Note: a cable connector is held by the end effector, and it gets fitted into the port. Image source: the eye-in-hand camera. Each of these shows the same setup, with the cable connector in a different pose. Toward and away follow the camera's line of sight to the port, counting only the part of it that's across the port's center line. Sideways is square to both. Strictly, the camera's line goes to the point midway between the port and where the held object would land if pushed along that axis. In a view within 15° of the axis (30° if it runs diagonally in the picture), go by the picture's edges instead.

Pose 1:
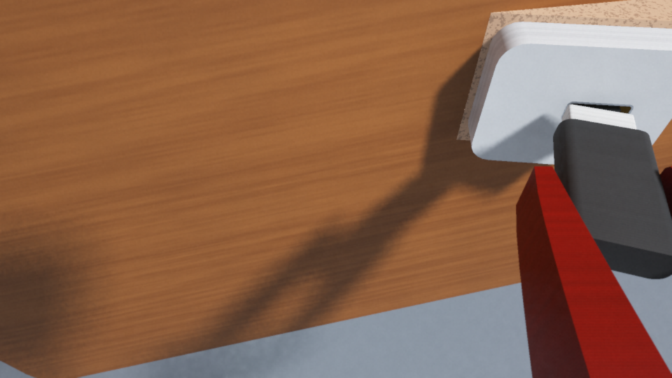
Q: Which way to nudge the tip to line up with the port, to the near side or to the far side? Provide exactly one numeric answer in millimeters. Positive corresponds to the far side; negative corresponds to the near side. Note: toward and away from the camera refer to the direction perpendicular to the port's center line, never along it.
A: +2.7

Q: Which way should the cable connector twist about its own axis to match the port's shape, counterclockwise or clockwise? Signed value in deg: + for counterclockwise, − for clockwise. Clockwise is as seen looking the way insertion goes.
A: 0.0

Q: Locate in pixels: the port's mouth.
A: [596, 112]

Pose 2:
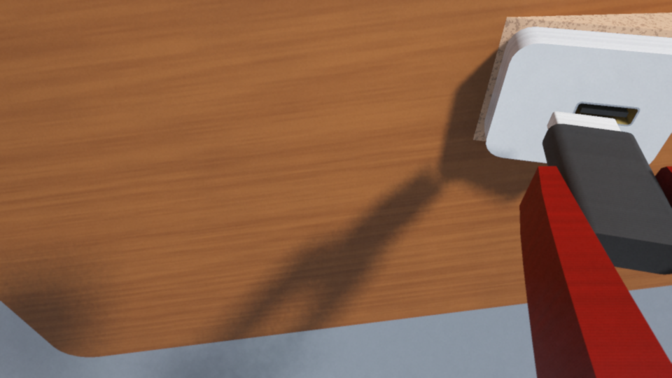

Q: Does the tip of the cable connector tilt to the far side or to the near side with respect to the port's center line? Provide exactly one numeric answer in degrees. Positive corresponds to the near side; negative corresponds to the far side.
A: 0.0

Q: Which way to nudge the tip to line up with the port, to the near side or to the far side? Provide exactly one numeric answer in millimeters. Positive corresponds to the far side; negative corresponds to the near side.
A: +9.9

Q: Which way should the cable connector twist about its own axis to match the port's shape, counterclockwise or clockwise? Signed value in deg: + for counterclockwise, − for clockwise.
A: +1.6

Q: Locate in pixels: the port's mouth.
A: [604, 114]

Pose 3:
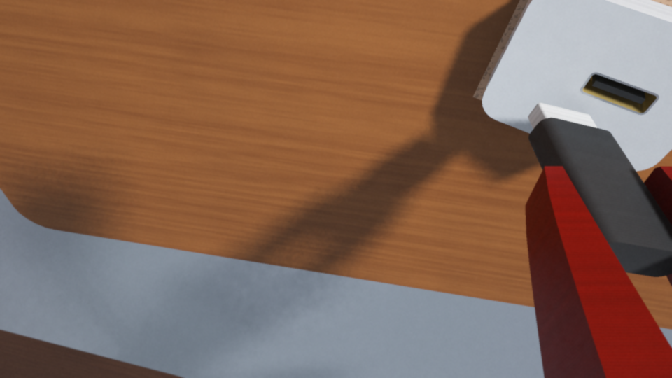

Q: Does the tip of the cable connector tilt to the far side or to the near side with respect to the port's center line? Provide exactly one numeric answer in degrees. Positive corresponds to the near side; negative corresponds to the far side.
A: +12.4

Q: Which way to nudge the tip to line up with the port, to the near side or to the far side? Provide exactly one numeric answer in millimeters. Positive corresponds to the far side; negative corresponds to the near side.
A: -2.3

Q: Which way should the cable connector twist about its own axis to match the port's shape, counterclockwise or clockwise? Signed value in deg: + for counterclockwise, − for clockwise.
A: +5.4

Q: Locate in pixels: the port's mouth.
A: [618, 93]

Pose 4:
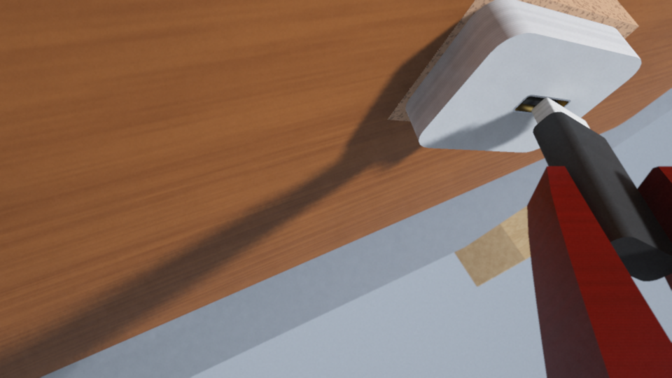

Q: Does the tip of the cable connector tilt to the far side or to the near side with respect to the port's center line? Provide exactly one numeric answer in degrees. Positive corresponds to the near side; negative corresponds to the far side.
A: -19.5

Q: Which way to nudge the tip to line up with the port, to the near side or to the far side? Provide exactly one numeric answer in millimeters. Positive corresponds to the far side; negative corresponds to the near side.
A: -4.6

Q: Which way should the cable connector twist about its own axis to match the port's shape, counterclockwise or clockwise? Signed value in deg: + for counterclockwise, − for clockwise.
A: +8.8

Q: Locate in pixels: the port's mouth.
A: [542, 105]

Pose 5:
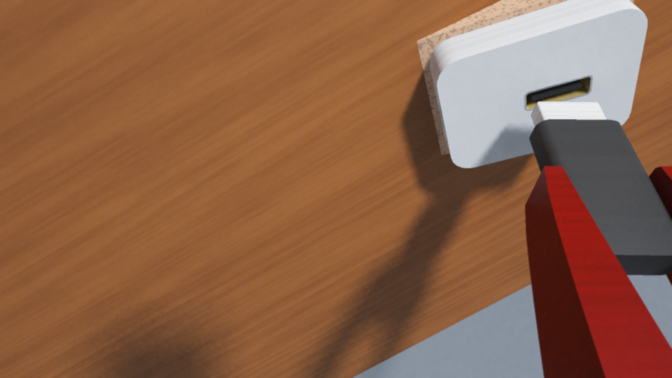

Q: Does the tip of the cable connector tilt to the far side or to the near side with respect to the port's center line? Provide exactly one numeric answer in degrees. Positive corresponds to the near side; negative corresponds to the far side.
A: +3.0

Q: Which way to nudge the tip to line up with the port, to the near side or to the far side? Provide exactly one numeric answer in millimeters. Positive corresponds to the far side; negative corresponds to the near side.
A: -1.4

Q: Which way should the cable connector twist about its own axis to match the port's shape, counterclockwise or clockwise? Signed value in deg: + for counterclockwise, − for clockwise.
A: +18.8

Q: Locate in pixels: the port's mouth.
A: [557, 93]

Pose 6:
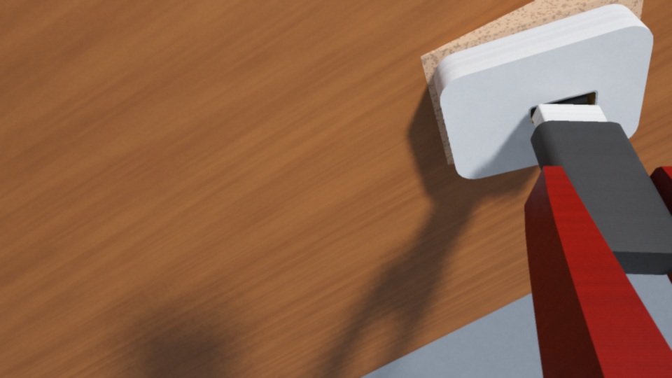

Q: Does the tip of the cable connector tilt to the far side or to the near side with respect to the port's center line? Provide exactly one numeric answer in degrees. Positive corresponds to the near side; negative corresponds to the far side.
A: +1.0

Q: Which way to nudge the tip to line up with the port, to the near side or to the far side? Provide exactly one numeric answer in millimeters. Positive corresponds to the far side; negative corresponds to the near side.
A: +0.1

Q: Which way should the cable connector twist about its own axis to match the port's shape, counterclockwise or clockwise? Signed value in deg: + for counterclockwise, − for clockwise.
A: +20.4

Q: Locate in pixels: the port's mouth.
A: [562, 107]

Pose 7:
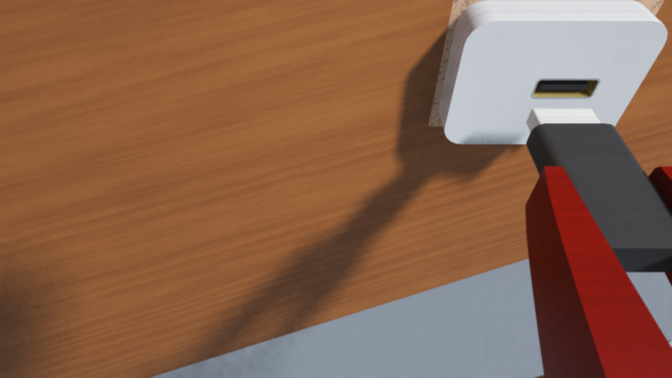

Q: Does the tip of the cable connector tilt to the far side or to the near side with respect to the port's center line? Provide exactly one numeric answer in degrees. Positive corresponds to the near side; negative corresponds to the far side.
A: 0.0

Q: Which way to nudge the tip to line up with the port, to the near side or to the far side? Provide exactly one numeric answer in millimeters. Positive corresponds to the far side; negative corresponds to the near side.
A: -0.5

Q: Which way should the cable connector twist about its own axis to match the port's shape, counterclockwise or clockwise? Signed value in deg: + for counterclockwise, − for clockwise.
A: +0.2

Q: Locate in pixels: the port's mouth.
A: [565, 88]

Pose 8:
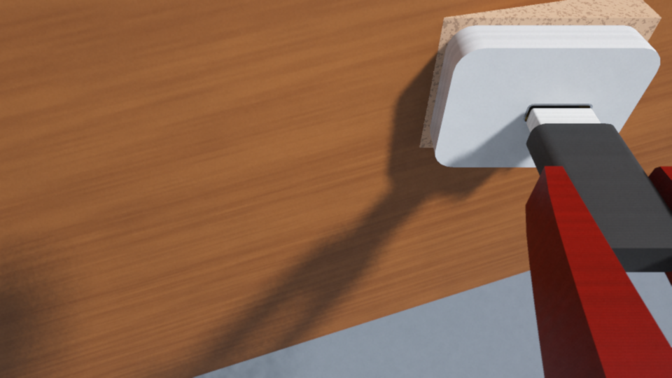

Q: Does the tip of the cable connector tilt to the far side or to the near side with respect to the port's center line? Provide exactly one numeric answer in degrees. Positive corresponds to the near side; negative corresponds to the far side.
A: 0.0

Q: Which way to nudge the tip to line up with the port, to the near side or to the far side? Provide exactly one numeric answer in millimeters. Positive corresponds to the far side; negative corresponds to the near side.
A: 0.0

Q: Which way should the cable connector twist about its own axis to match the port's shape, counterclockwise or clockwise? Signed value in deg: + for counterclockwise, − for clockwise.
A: 0.0

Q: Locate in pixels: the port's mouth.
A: [557, 113]
